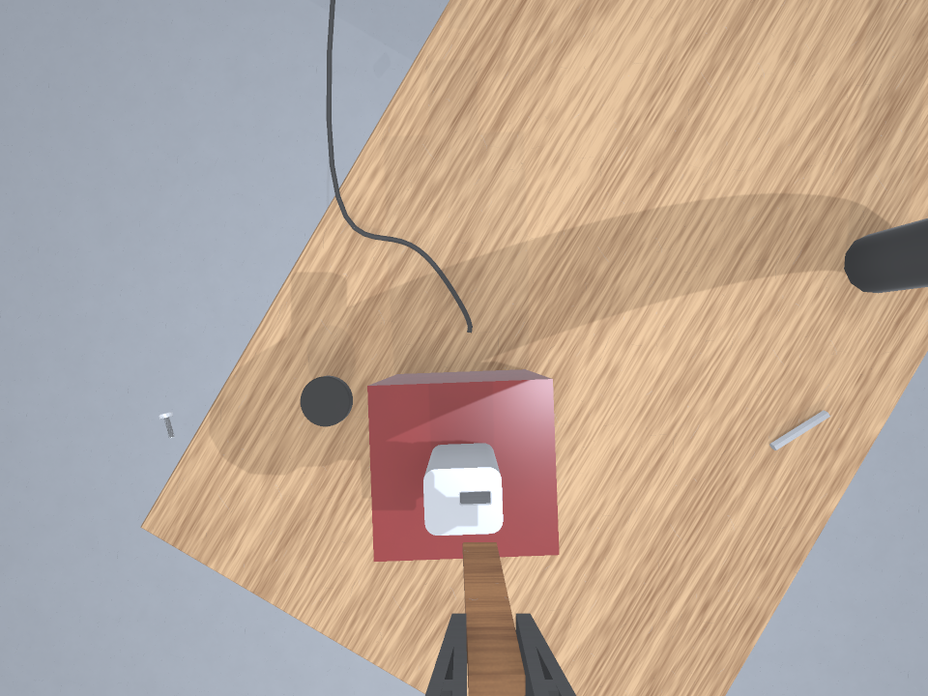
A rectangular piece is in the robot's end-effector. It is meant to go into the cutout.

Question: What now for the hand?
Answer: Twist the rectangular piece 2° counterclockwise, as seen from its tail end. Move the rectangular piece 11.0 mm toward the camera. Then slide it straight in.

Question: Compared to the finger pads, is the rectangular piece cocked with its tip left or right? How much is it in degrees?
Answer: 1° left

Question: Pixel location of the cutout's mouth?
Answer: (475, 498)

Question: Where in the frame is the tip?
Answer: (479, 548)

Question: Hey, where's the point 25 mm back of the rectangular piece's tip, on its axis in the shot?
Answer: (484, 582)

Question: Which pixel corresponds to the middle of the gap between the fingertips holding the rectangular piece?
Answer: (491, 628)

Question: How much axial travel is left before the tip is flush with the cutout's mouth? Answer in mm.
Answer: 26.9 mm

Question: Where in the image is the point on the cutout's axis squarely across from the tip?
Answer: (477, 521)

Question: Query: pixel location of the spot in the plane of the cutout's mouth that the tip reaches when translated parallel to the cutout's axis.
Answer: (477, 521)
